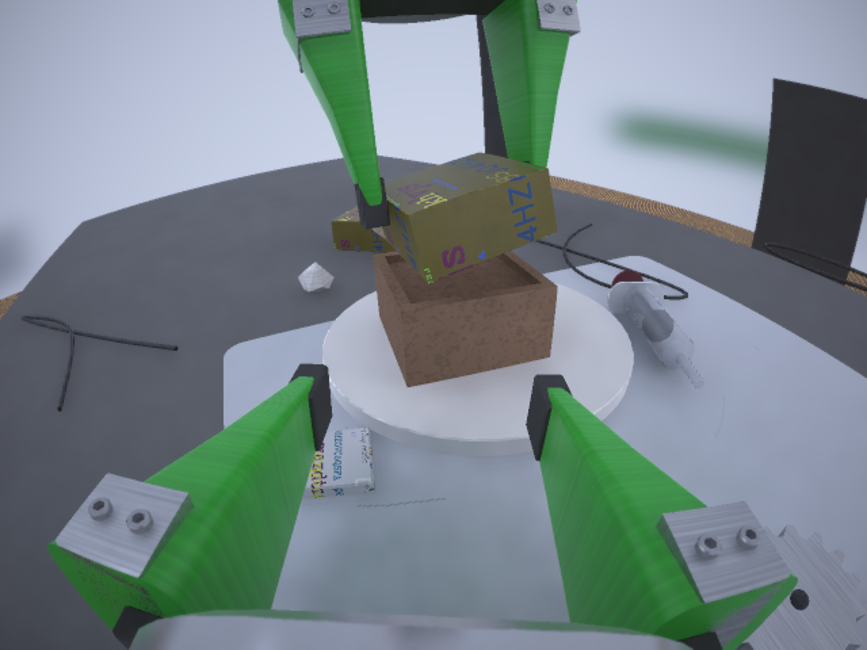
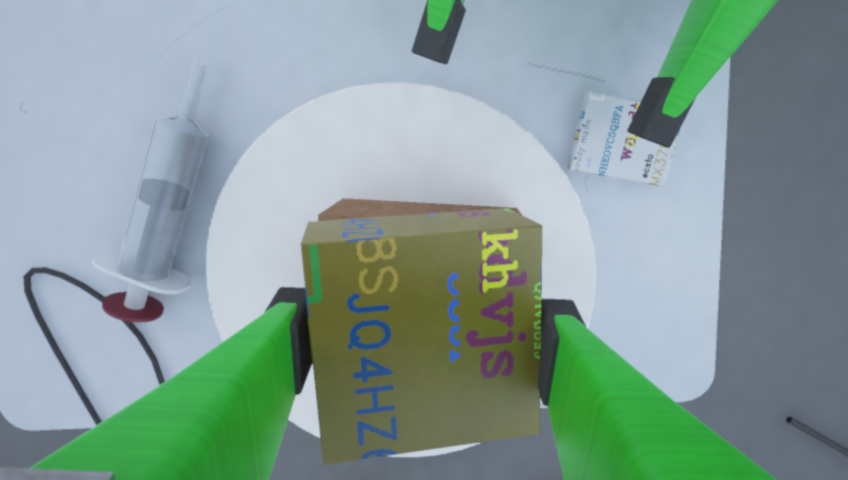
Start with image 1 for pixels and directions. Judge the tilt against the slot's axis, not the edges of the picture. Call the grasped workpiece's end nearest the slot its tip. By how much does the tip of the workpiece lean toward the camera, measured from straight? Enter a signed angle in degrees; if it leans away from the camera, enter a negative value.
-5°
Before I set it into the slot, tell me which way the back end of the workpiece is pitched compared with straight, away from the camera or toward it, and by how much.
Toward the camera by 5°
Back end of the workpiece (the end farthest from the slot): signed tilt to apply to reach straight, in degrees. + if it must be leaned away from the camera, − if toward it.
5°
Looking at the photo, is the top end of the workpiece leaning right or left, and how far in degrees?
Left, 12°
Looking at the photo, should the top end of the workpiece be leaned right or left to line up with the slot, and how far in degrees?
Right, 12°
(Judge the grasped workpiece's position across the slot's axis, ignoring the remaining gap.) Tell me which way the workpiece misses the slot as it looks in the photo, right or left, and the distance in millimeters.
Right, 3.5 millimeters
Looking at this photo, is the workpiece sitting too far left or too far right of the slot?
It's sitting too far right.
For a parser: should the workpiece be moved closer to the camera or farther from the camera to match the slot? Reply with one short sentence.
It should be moved farther from the camera.
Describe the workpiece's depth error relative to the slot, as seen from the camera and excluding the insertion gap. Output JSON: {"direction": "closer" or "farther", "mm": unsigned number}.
{"direction": "closer", "mm": 9.5}
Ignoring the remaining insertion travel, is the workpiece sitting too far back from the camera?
No.
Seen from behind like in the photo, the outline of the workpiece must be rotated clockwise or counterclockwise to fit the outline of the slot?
clockwise
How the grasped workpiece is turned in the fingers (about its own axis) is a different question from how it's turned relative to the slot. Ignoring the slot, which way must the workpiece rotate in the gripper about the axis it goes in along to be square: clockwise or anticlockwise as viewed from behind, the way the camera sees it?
clockwise
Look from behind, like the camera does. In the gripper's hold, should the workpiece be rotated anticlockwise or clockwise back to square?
It should be rotated clockwise by 5 degrees.
